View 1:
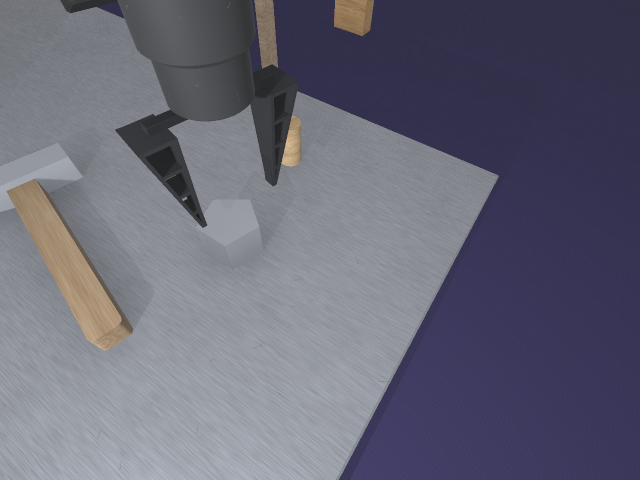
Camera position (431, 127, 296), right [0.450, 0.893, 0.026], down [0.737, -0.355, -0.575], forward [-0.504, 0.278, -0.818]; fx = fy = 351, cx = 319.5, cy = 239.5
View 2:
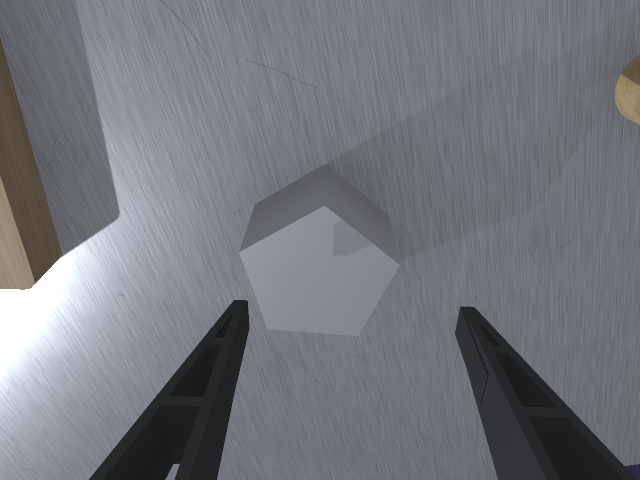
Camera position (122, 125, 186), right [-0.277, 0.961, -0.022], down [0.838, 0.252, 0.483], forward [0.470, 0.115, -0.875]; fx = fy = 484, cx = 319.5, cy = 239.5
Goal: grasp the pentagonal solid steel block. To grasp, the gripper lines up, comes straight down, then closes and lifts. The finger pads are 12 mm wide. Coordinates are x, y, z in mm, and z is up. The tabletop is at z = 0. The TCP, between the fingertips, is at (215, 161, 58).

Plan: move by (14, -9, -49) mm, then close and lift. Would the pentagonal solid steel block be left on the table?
No

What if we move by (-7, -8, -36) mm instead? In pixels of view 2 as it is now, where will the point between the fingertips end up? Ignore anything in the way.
(334, 241)

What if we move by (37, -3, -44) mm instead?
(316, 318)
